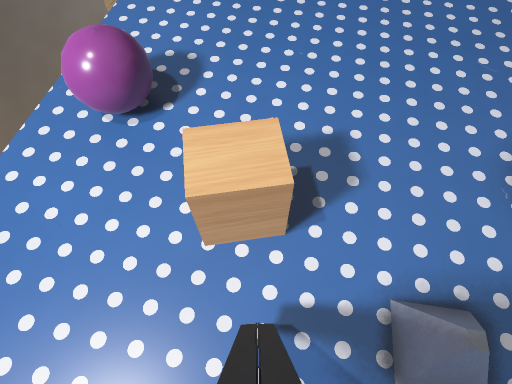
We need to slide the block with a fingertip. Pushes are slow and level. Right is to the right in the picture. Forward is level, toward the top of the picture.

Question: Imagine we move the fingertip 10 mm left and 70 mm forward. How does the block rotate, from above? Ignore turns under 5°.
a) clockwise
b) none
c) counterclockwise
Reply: b
